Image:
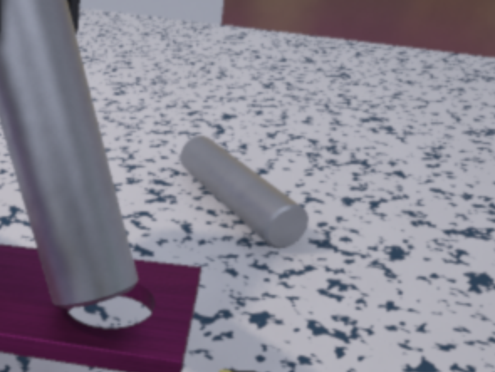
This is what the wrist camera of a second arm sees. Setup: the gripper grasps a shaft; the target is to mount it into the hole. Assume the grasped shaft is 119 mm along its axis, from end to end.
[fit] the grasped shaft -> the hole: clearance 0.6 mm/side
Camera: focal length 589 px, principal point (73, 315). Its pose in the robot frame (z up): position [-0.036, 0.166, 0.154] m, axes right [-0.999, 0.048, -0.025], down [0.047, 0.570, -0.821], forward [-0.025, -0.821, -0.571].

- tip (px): (96, 295)
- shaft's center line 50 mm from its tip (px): (48, 118)
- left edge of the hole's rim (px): (65, 301)
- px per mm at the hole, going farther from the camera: 1.9
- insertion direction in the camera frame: [0.02, 0.82, 0.57]
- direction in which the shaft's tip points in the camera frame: [0.27, 0.94, 0.22]
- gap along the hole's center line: 4.9 mm
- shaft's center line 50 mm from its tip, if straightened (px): (95, 118)
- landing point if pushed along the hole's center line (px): (96, 309)
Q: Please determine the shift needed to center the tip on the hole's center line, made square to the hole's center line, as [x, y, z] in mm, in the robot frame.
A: [-4.4, -3.8, 0.0]
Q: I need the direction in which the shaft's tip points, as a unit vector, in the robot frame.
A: [-0.23, 0.37, -0.90]
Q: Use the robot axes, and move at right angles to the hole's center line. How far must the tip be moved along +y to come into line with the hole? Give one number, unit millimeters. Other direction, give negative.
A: -3.8
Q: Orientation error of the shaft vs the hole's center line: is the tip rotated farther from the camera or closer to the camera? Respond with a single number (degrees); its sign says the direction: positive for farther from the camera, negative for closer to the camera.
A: -21
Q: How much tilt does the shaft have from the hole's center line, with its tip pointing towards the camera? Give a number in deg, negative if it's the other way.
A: 21
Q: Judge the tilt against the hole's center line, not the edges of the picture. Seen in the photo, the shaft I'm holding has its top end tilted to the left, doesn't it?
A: Yes
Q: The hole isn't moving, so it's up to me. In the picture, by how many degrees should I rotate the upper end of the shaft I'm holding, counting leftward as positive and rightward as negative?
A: -15°
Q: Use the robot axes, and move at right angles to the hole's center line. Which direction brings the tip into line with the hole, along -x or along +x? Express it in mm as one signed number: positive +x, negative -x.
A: -4.4
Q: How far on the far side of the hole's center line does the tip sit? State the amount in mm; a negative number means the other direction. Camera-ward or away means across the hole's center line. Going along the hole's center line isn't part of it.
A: -4.2
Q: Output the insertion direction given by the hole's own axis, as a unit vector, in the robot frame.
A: [0.00, 0.00, -1.00]
